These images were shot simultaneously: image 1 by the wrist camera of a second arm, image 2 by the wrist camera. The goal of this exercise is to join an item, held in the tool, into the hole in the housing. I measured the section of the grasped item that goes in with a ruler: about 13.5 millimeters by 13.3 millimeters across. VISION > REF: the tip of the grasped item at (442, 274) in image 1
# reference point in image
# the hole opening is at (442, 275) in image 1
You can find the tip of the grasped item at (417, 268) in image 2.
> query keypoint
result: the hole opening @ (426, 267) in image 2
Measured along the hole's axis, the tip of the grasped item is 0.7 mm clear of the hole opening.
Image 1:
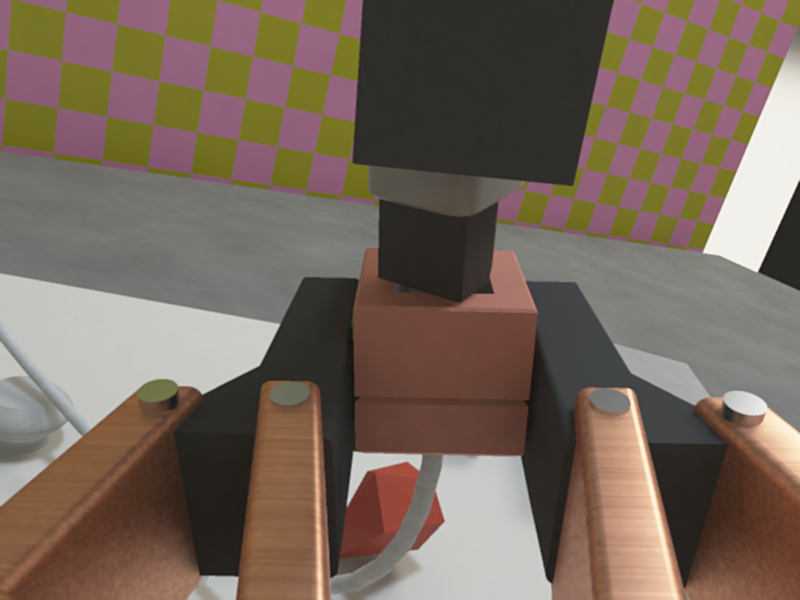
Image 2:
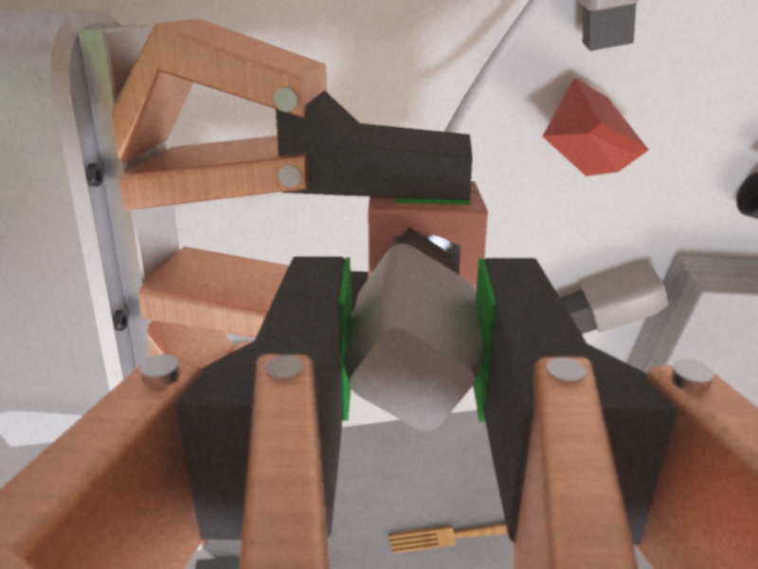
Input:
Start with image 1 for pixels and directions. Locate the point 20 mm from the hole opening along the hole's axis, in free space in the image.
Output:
(447, 137)
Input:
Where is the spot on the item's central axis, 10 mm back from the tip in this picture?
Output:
(446, 208)
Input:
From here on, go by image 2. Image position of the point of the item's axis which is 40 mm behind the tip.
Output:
(411, 375)
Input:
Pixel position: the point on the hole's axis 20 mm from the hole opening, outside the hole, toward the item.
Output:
(431, 310)
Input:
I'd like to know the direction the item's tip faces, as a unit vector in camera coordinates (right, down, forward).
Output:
[0.08, -0.43, 0.90]
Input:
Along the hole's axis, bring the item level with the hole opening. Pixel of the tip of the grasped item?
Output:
(417, 267)
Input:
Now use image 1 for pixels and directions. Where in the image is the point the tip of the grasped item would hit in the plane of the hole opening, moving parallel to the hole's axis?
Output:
(442, 279)
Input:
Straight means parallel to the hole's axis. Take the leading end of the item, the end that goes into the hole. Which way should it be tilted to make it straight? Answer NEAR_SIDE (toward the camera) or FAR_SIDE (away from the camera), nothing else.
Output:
NEAR_SIDE
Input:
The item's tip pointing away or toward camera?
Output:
away
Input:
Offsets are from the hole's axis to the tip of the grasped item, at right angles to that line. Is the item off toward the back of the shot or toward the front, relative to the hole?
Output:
Toward the front
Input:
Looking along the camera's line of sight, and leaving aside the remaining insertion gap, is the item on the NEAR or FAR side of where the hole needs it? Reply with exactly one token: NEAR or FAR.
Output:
NEAR
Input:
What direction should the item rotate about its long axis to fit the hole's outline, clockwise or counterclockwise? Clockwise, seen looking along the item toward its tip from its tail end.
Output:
counterclockwise
